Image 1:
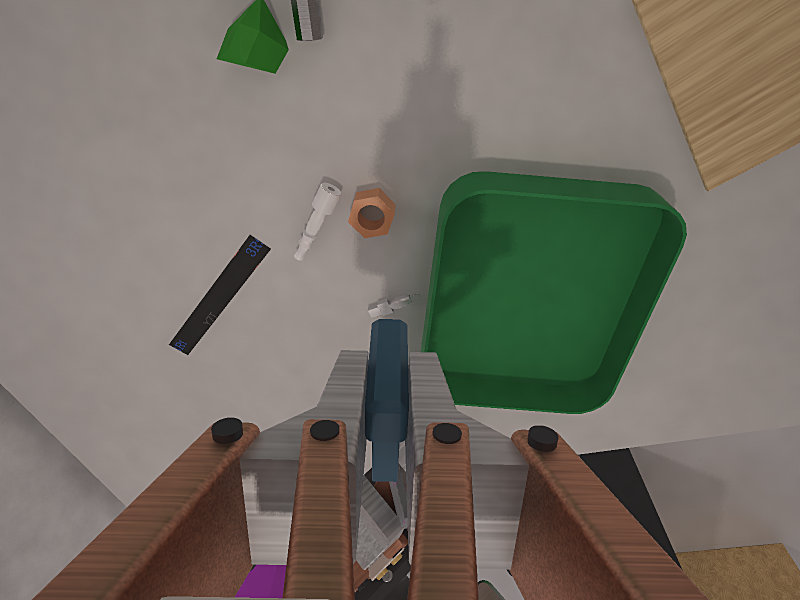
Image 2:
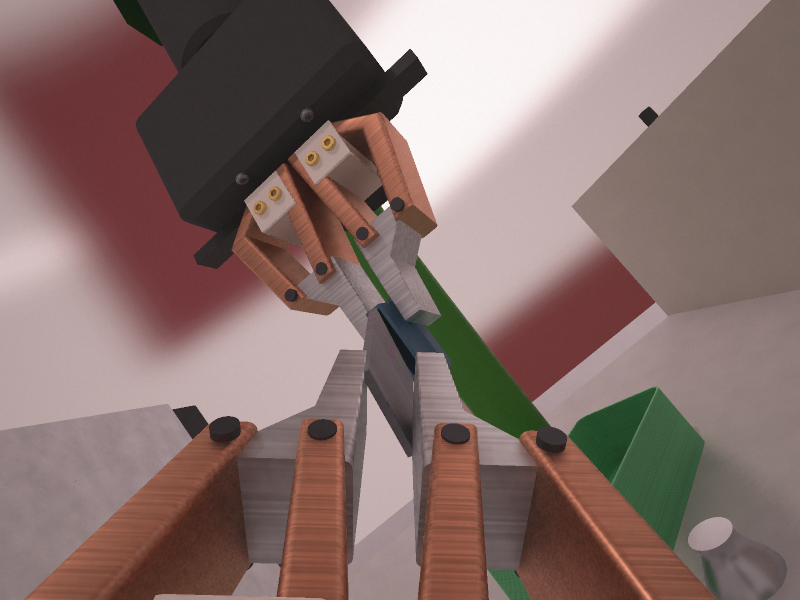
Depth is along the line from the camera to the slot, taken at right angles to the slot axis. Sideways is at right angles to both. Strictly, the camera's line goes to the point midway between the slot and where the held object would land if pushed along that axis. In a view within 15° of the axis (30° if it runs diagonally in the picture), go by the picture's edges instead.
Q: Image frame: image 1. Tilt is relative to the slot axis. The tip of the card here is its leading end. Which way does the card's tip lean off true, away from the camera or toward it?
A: Toward
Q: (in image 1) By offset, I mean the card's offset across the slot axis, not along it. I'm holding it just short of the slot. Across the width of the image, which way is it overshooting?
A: To the right.
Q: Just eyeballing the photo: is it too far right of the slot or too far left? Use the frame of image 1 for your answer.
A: It's too far right.
